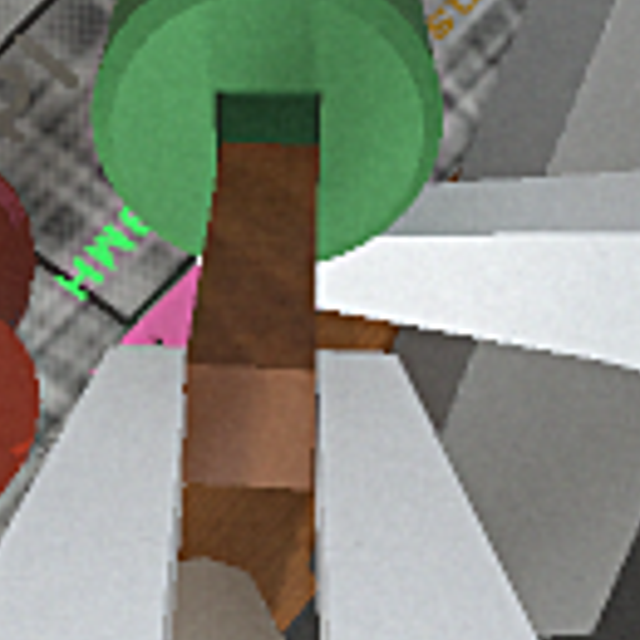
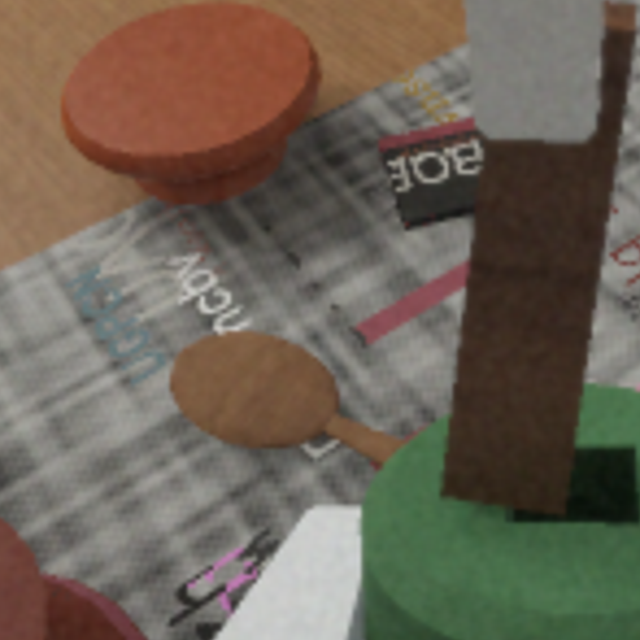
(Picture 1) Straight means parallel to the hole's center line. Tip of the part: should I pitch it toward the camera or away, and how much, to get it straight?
Toward, 7°
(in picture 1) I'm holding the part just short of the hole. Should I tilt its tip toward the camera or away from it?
Toward the camera.
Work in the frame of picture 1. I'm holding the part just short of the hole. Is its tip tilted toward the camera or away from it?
Away from the camera.
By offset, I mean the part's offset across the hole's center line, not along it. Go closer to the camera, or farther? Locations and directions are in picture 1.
Closer.
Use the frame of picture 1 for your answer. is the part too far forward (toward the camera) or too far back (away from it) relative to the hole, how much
too far back, 5.3 mm
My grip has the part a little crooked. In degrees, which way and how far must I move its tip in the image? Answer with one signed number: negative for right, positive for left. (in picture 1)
2°
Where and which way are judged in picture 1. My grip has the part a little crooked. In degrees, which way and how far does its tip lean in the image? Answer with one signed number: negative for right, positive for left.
-2°
